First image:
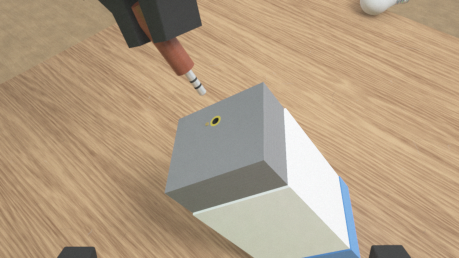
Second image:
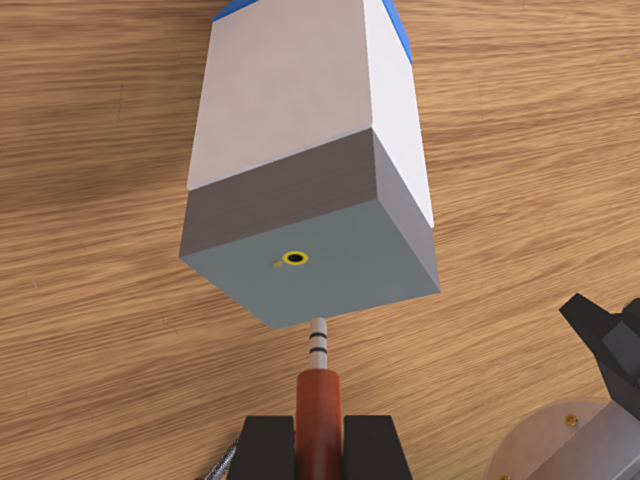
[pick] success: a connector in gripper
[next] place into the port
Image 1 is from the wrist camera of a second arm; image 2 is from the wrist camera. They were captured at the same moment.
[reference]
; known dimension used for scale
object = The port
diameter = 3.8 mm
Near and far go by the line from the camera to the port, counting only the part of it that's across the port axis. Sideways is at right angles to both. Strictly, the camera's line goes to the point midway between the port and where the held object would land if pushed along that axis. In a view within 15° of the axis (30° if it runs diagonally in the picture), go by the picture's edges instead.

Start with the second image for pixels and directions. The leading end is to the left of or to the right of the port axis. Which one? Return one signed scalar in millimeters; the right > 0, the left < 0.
5.2

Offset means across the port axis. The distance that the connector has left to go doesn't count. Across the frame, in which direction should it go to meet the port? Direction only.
left

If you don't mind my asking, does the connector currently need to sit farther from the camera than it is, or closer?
farther

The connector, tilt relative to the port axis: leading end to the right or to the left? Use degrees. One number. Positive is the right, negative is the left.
0

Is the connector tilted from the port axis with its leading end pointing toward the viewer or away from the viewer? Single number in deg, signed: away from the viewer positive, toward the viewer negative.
8

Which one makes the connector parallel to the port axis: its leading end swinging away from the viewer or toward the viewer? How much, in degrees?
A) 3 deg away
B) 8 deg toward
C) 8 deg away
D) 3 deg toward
B
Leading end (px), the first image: (203, 93)
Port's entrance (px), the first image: (215, 120)
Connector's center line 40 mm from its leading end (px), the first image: (146, 15)
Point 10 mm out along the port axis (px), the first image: (202, 108)
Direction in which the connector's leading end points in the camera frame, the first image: [0.49, 0.68, 0.55]
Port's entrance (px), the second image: (295, 258)
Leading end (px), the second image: (317, 319)
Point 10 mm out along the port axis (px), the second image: (294, 295)
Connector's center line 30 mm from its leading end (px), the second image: (318, 460)
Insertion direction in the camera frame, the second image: [0.00, -0.83, 0.56]
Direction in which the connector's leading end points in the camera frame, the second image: [0.00, -0.74, 0.67]
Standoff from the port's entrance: 17.1 mm
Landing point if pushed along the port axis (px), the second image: (317, 252)
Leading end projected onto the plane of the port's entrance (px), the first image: (225, 117)

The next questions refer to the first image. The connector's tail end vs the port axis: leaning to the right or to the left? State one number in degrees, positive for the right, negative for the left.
7
